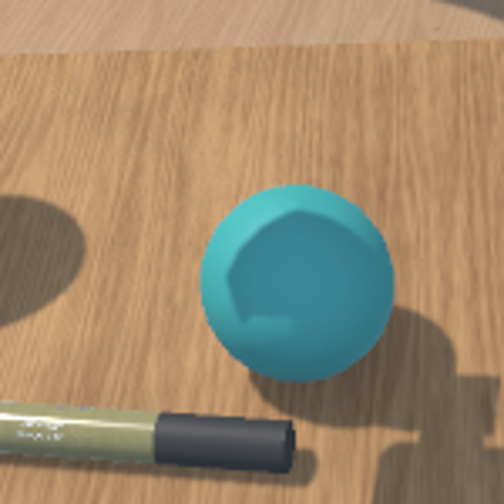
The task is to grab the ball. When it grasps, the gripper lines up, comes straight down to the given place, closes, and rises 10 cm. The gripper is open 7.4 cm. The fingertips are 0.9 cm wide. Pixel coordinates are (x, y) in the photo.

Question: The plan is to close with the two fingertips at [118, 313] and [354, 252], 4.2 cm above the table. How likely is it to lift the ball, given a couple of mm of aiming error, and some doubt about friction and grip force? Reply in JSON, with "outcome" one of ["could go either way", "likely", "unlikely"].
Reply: {"outcome": "unlikely"}
